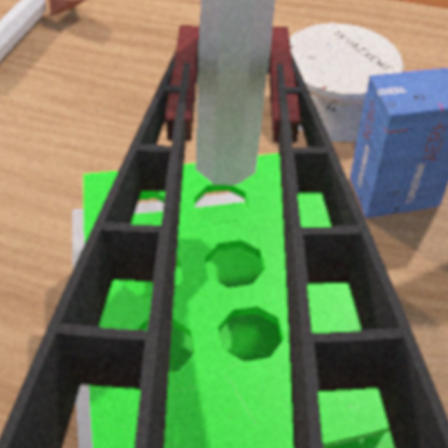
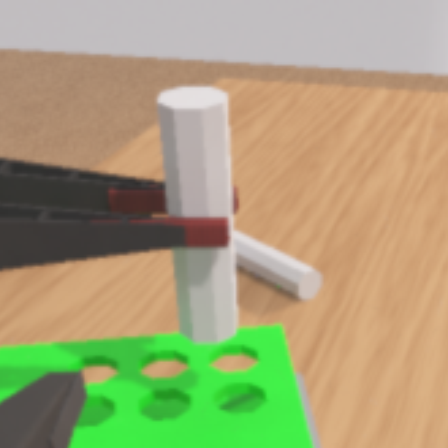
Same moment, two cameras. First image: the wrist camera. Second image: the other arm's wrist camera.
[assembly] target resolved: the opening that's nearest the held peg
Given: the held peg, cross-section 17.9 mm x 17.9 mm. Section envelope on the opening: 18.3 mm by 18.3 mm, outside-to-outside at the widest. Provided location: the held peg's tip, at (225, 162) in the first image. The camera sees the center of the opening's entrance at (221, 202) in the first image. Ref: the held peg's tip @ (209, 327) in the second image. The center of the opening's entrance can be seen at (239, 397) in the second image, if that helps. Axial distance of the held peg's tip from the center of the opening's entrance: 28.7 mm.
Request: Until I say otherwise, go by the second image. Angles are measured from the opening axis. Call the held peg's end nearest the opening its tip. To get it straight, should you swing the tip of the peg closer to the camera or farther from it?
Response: closer
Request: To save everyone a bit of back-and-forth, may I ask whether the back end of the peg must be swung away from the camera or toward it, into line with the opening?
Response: Away
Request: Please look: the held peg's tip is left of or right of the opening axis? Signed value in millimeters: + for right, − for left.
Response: -8.7
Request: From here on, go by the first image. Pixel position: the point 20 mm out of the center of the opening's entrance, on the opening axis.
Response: (221, 162)
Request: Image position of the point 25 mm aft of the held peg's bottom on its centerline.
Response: (230, 98)
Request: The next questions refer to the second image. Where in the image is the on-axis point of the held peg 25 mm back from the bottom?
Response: (204, 258)
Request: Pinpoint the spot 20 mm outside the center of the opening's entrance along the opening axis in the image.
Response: (236, 348)
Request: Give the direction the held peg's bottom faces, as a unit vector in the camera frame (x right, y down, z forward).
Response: [0.01, 0.78, 0.63]
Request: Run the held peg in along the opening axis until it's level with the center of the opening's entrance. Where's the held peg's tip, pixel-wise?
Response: (214, 399)
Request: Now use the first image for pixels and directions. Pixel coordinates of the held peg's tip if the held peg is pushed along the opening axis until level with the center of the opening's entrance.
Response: (225, 222)
